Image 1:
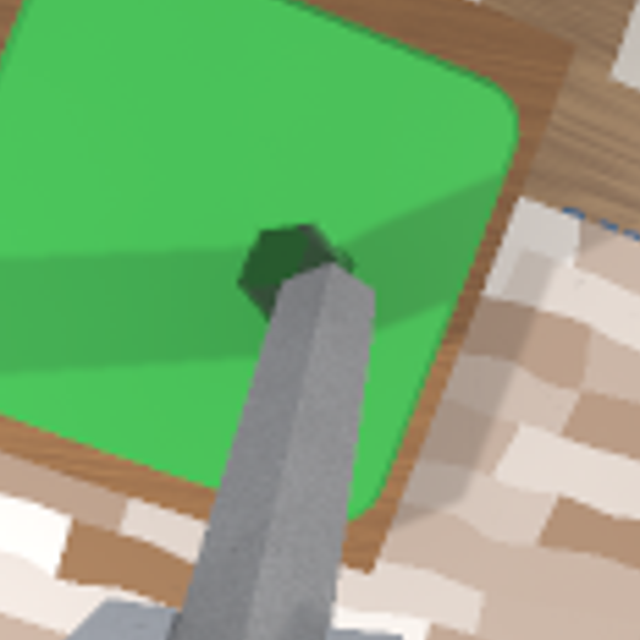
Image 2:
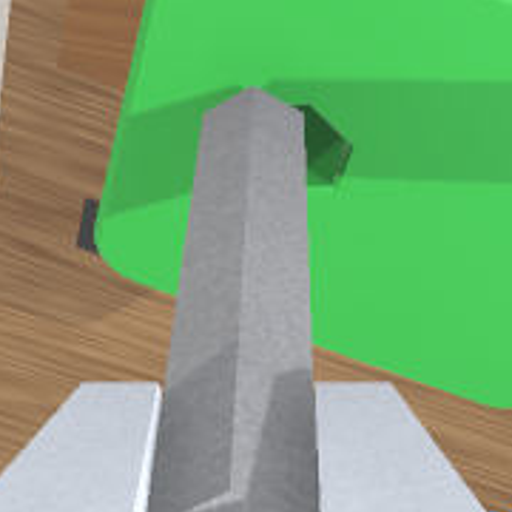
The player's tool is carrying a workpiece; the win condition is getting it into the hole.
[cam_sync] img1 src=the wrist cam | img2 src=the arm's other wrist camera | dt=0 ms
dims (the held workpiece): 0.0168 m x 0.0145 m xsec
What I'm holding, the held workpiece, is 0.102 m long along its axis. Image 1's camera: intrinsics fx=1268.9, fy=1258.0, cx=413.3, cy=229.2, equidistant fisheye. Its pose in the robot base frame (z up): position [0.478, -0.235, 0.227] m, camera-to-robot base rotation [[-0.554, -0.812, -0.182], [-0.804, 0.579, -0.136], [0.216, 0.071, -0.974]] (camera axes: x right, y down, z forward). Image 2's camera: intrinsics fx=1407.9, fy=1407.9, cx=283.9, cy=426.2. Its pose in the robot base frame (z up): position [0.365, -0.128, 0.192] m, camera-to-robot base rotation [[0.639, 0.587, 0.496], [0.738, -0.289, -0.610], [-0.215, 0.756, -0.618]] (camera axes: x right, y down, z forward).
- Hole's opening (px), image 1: (296, 273)
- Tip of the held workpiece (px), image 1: (327, 311)
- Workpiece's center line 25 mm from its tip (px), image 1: (310, 387)
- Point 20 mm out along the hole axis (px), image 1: (314, 288)
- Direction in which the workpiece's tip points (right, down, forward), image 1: [0.03, -0.36, 0.93]
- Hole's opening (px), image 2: (292, 151)
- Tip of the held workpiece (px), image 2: (253, 141)
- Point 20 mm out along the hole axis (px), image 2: (262, 241)
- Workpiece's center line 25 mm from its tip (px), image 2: (250, 209)
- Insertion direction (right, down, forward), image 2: [0.21, -0.76, 0.62]
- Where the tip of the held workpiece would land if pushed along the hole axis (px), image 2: (261, 120)
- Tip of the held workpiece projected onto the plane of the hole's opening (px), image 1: (322, 307)
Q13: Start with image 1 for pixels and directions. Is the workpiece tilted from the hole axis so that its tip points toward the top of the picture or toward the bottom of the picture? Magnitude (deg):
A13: 17° up
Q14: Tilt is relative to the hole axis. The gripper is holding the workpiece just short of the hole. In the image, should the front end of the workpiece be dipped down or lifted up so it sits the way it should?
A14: down
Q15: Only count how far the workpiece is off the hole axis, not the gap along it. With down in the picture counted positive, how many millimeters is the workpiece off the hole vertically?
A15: 5.5 mm
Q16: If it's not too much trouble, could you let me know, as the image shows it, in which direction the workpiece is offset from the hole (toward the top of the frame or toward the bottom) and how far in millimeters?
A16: Toward the bottom of the frame, 5.5 mm
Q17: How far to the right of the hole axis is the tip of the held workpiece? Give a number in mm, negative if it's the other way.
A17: 4.2
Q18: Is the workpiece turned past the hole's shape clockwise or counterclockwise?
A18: counterclockwise
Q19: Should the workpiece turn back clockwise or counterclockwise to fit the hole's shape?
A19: clockwise
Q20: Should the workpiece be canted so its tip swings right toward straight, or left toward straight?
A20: Left
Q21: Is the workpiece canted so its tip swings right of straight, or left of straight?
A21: Right
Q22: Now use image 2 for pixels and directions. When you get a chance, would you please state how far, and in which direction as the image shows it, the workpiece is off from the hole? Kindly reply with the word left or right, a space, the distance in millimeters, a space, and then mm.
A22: left 5.9 mm
